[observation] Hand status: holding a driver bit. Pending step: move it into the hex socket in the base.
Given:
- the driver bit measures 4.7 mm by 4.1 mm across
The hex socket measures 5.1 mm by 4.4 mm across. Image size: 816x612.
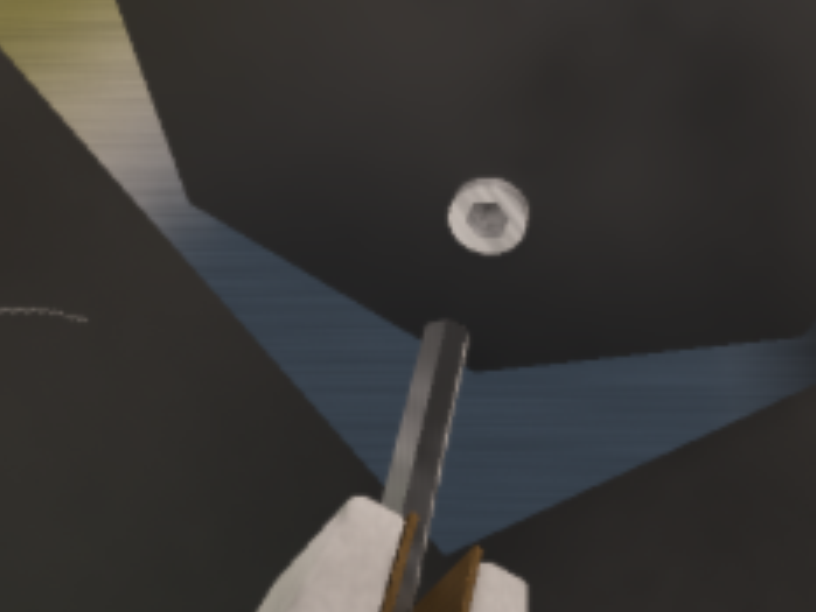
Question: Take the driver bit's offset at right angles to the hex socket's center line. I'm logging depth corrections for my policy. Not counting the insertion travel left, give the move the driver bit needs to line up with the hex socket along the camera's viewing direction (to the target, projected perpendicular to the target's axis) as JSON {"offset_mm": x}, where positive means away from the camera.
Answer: {"offset_mm": -3.4}

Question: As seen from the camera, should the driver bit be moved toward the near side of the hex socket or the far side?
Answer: near

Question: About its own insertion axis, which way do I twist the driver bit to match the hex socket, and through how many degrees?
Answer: Clockwise, through 21 degrees.

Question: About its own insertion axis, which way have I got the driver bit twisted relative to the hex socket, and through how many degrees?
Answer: Counterclockwise, through 21 degrees.

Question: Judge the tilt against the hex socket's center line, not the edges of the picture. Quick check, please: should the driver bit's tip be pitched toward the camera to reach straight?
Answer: No

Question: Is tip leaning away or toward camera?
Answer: toward

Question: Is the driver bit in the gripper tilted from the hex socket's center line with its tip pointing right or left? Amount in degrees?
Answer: left, 6°

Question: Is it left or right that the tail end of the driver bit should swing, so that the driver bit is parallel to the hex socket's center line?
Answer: left
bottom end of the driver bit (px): [447, 331]
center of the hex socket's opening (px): [487, 220]
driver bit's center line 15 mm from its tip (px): [413, 481]
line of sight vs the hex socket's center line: 36°
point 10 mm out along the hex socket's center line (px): [467, 277]
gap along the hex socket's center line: 14.2 mm
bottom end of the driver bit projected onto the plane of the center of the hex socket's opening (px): [478, 244]
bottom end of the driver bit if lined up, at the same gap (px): [457, 305]
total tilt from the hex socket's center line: 13°
